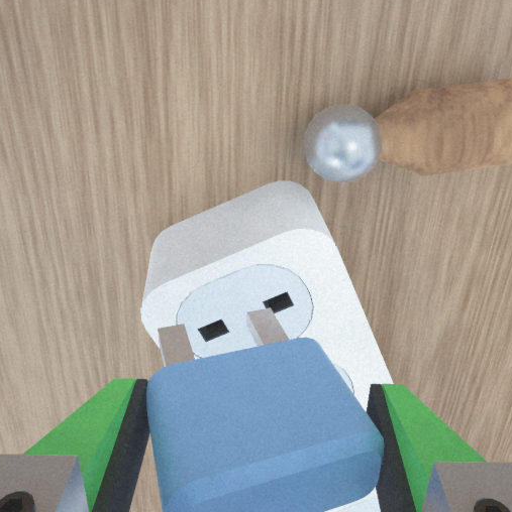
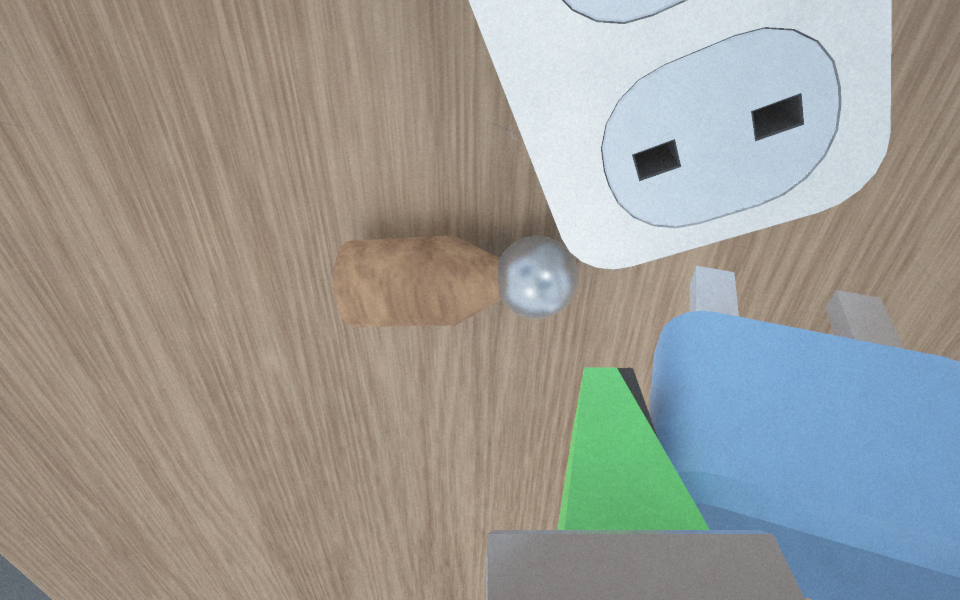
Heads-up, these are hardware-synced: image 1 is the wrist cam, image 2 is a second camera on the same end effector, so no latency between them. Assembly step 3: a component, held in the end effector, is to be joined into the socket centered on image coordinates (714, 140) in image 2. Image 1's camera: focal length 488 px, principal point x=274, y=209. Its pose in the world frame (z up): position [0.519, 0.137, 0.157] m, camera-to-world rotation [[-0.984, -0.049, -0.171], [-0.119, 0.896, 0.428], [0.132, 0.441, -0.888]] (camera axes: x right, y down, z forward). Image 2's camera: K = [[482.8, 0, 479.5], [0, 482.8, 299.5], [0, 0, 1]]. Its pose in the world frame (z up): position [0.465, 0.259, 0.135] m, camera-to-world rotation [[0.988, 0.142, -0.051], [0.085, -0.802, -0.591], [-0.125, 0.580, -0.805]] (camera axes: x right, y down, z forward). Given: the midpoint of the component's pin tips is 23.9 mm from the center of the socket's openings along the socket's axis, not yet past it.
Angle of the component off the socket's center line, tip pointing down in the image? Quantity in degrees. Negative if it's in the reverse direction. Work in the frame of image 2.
-3

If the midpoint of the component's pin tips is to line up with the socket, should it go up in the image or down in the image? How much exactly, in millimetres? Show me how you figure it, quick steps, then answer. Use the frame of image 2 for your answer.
Tip at x=779, y=288, socket at x=714, y=140
Gap along the axis ≈ 23.9 mm
Pushed straight in, it lands at x=737, y=225
Its miss has a component of 87.2 px down in the image
Scale that way ≈ 4.89 px/mm
Offset = 87.2 / 4.89 = 17.8 mm
So: Up, 17.8 mm

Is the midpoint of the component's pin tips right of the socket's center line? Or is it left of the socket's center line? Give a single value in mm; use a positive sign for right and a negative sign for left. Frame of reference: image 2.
9.5

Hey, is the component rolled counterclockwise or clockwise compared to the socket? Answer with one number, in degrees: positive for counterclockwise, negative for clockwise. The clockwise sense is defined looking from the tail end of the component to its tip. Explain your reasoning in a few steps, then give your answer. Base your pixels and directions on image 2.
Across its tip, its midline runs from x=693, y=273 to x=873, y=305
Matched to the socket, that would run from x=691, y=300 to x=882, y=275
So it's rolled about 25° clockwise
So: -25

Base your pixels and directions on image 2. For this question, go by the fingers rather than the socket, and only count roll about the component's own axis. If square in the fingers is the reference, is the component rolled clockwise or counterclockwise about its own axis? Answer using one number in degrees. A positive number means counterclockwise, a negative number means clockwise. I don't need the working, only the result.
0

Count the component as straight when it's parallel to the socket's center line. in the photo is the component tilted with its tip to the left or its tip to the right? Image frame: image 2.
right

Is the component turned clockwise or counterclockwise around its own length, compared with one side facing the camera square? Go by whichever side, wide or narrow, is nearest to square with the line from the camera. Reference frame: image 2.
Clockwise
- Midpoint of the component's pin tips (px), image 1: x=215, y=323
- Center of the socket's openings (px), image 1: x=245, y=317
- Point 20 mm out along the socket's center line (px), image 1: x=251, y=363
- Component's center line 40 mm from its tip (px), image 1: x=268, y=453
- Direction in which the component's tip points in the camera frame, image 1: [-0.34, -0.38, 0.86]
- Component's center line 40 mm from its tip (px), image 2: x=823, y=492
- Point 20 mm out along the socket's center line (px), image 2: x=747, y=179
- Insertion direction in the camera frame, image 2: [0.13, -0.58, 0.80]
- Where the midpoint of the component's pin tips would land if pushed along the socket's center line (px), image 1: x=213, y=270

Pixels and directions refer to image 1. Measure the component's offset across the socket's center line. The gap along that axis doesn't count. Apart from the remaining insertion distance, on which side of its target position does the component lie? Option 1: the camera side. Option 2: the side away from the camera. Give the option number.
1

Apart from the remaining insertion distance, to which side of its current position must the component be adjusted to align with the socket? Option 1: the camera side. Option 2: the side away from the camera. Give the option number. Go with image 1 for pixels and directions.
2

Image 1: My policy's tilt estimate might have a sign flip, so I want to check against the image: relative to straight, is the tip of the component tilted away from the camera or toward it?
The tip is tilted away from the camera.

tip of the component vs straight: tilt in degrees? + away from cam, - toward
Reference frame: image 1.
+2°

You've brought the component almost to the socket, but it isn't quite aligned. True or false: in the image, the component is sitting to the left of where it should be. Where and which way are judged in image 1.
True

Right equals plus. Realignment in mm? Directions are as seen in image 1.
8.4 mm
